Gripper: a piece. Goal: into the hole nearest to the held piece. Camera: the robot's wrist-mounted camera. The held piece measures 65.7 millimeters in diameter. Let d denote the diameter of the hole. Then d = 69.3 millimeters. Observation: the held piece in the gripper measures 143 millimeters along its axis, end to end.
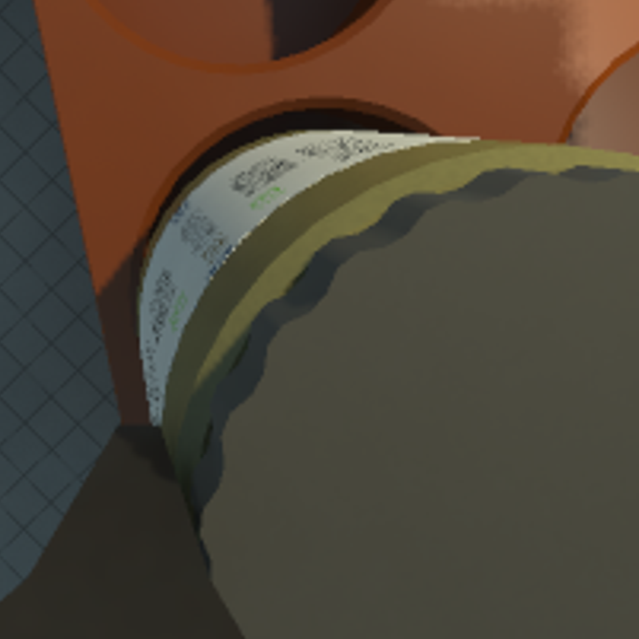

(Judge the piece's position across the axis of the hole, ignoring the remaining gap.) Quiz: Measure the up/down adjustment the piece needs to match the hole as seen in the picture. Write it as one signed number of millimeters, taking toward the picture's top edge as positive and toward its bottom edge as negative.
+2.4 mm
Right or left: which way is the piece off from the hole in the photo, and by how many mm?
Left, 2.2 mm
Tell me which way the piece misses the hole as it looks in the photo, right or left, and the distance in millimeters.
Left, 2.2 millimeters
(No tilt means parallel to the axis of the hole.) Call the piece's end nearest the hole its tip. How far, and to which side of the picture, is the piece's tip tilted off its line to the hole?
3.0° to the left
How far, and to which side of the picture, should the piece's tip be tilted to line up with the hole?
3.0° to the right
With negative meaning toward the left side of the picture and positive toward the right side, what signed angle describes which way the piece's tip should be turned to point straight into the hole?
+3.0°
